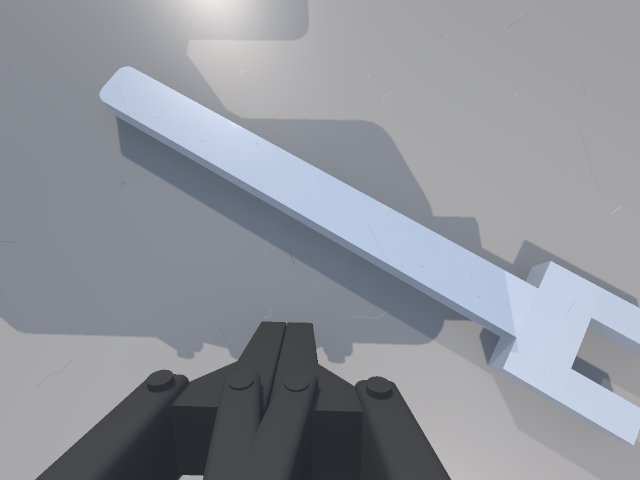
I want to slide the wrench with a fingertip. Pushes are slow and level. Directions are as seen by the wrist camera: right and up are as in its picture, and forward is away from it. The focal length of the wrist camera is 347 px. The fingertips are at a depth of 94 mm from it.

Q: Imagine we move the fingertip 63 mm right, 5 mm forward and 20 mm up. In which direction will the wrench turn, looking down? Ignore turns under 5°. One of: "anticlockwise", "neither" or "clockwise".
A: anticlockwise

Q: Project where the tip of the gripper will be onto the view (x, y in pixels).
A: [509, 271]

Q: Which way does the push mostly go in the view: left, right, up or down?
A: right
